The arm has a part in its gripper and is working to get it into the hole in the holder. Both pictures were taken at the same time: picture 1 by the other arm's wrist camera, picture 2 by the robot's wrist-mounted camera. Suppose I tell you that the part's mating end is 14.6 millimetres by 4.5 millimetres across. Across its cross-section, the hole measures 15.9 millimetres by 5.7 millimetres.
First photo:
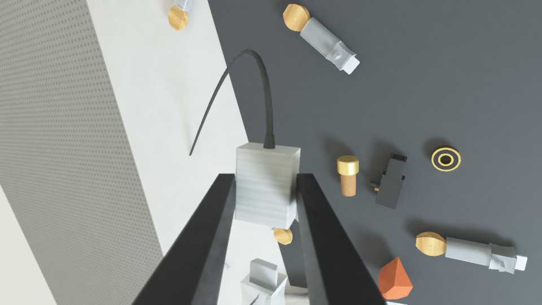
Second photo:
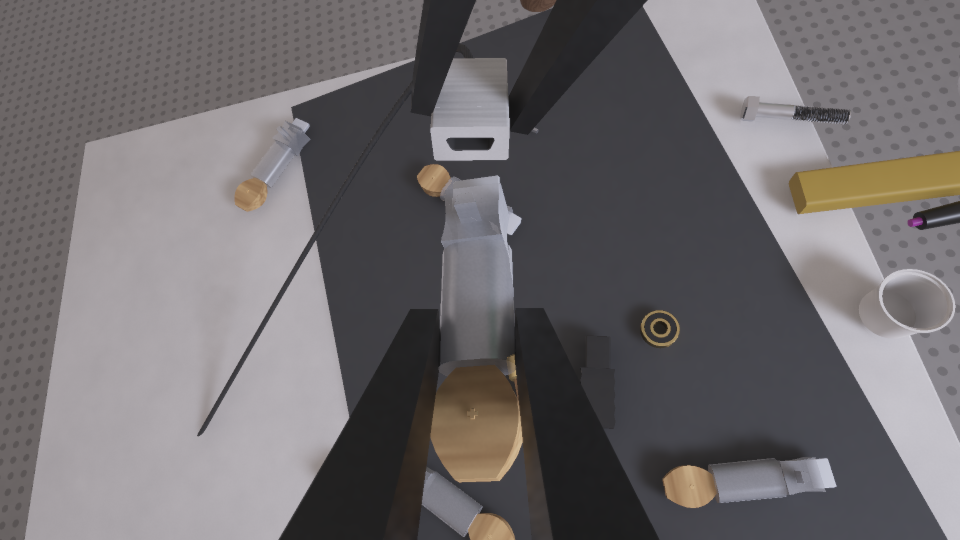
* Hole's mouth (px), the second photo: (470,144)
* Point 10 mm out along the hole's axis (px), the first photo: (264,236)
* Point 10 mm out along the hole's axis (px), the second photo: (470,166)
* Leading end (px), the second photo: (477,182)
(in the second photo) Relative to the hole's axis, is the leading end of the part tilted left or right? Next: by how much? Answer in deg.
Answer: 0°
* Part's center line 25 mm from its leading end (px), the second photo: (477,250)
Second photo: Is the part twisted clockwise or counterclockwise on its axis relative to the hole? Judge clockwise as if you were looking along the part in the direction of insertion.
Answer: Counterclockwise
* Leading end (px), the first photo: (265,263)
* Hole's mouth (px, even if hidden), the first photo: (265,217)
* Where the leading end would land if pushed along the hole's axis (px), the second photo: (477,133)
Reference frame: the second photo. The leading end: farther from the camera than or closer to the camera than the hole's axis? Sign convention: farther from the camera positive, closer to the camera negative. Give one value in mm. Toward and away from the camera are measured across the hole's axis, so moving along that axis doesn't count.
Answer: -5.1
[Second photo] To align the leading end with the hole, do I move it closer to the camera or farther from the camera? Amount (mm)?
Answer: 5.1 mm farther
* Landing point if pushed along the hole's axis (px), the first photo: (267,222)
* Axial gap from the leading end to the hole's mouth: 21.1 mm
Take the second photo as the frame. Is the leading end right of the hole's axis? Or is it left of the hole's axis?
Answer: Right
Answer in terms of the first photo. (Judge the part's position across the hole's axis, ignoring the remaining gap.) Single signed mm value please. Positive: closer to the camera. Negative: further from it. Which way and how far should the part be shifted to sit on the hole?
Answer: -5.6
